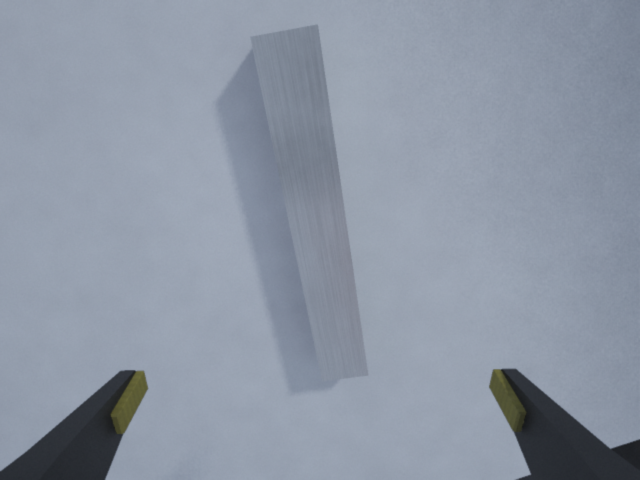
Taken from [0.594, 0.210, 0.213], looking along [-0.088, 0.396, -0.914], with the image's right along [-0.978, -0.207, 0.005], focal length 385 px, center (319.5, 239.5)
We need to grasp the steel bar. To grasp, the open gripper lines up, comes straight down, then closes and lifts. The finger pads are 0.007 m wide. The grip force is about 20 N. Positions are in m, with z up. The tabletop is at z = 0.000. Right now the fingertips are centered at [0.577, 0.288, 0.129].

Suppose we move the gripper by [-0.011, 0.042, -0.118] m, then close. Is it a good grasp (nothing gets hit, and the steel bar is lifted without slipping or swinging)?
No

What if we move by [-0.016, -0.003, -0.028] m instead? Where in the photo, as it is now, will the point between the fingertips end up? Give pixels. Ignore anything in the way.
[365, 318]

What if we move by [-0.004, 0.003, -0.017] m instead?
[329, 348]
